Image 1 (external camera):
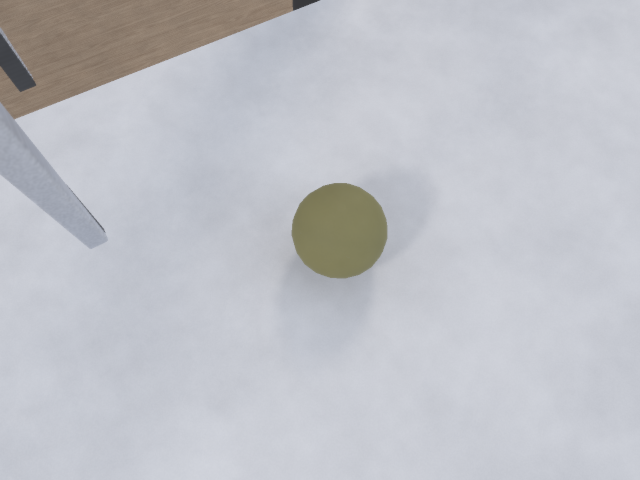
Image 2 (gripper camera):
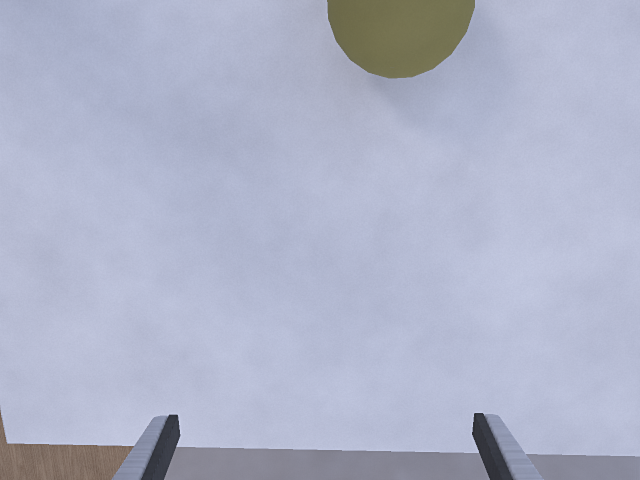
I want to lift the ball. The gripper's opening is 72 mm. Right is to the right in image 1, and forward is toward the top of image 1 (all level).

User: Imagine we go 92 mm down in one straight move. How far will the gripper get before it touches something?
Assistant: All the way
